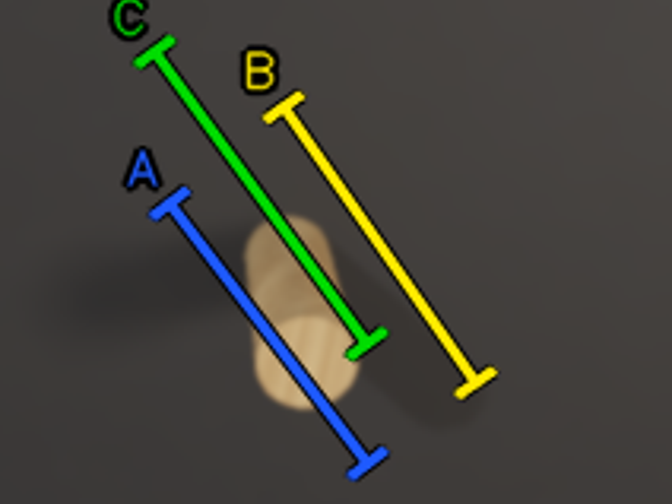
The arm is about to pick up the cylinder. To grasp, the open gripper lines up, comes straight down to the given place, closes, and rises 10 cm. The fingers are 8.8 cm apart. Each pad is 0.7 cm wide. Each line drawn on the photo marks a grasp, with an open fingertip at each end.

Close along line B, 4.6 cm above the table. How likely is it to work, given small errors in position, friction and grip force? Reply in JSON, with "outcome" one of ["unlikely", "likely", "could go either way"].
{"outcome": "unlikely"}
